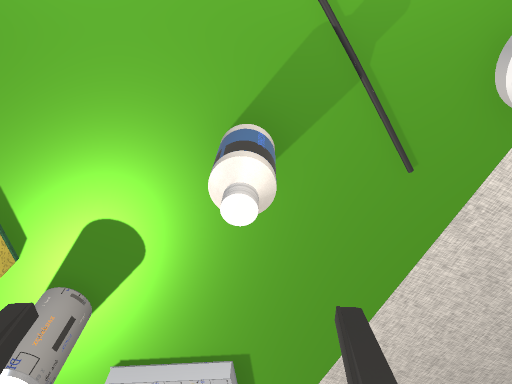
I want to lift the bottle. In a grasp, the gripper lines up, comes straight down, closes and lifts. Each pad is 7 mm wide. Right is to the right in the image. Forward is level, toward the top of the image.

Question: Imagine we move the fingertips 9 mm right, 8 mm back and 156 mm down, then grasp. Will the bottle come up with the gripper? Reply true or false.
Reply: false
